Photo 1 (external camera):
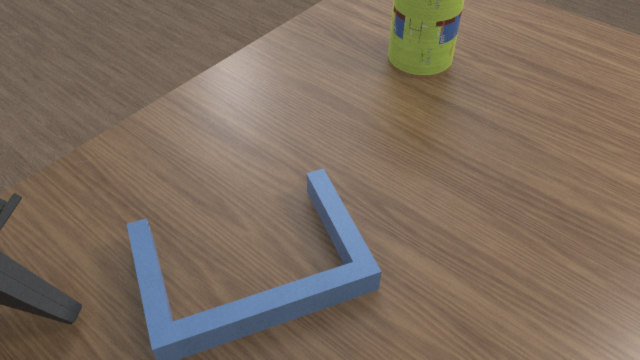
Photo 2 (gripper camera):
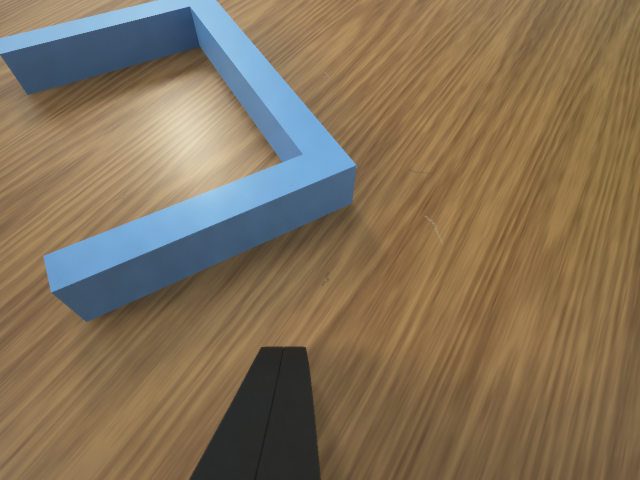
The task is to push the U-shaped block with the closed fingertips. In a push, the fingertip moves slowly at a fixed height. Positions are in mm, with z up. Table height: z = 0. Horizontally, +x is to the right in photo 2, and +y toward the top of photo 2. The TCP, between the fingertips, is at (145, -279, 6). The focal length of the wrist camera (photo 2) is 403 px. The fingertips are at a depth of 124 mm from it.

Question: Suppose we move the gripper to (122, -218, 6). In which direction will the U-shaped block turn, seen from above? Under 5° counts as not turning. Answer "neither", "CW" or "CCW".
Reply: neither

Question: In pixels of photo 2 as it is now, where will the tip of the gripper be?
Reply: (233, 198)

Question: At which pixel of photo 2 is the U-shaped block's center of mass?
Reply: (197, 103)
